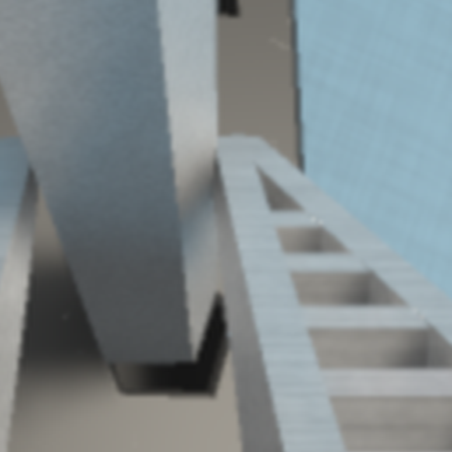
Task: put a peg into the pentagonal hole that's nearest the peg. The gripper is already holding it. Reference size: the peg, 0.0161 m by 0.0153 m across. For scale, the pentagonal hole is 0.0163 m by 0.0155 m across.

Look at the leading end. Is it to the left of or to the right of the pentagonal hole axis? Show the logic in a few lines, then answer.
Leading end at (149, 304), pentagonal hole at (166, 330)
Gap along the axis ≈ 2.2 mm
Pushed straight in, it lands at (144, 309)
Its miss has a component of 21.1 px to the left
Scale that way ≈ 8.37 px/mm
Offset = 21.1 / 8.37 = 2.5 mm
So: Left

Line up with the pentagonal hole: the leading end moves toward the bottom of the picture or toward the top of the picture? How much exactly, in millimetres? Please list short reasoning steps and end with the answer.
Leading end at (149, 304), pentagonal hole at (166, 330)
Gap along the axis ≈ 2.2 mm
Pushed straight in, it lands at (144, 309)
Its miss has a component of 20.2 px toward the top of the picture
Scale that way ≈ 8.4 px/mm
Offset = 20.2 / 8.4 = 2.4 mm
So: 2.4 mm down

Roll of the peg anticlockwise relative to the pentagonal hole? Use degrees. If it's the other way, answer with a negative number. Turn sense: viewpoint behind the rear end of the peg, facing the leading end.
0

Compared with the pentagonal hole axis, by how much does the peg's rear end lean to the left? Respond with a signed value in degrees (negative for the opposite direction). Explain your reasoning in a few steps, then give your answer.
Leading end at (149, 304)
50 mm back along its center line: (120, 162)
If it were straight, that would be at (296, 158)
The difference has a component of 168.8 px to the left
At about 11.56 px/mm, that's 168.8 / 11.56 = 14.6 mm
Its rear end leans asin(14.6 / 50) = 17° that way, so its leading end points to the right
So: 17
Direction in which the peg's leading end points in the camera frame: [0.11, 0.30, 0.95]
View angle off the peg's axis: 14°
